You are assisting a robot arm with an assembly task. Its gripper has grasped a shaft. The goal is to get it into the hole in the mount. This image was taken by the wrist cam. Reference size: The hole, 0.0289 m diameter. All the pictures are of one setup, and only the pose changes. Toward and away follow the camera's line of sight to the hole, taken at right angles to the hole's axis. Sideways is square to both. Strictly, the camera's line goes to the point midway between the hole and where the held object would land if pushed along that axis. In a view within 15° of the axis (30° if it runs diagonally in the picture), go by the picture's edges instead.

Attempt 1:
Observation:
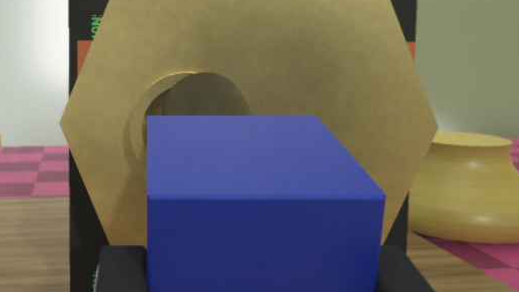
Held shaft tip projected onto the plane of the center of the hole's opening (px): (203, 111)

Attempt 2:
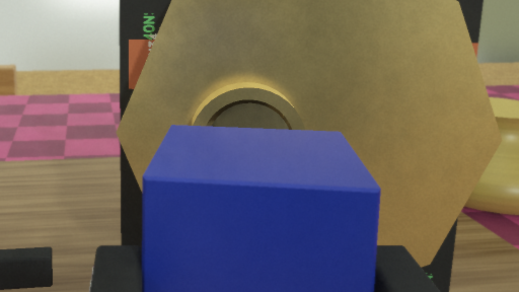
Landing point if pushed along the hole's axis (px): (248, 141)

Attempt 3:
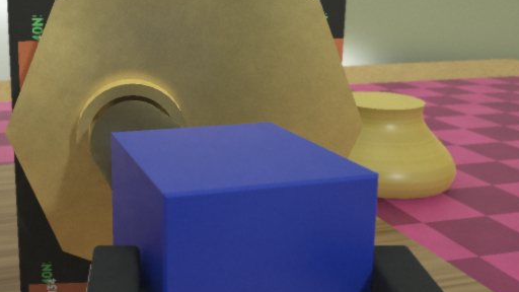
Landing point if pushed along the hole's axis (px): (130, 130)

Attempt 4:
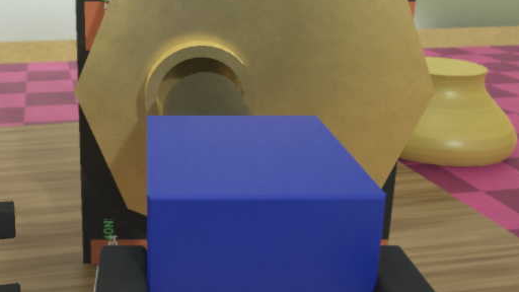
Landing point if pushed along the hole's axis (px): (200, 100)

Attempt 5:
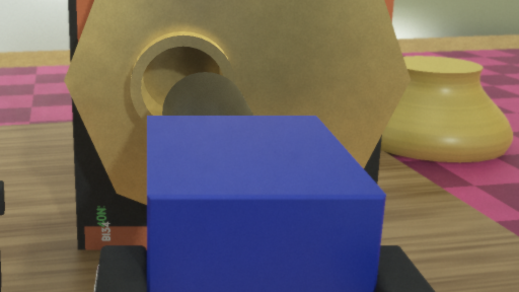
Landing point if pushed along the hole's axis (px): (199, 92)

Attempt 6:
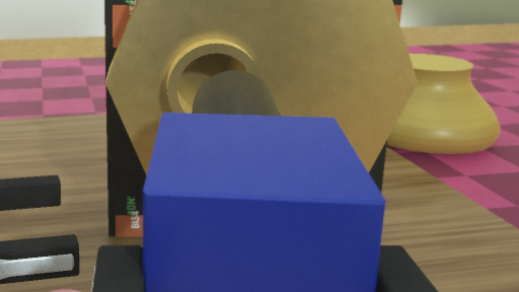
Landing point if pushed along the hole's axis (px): (217, 74)
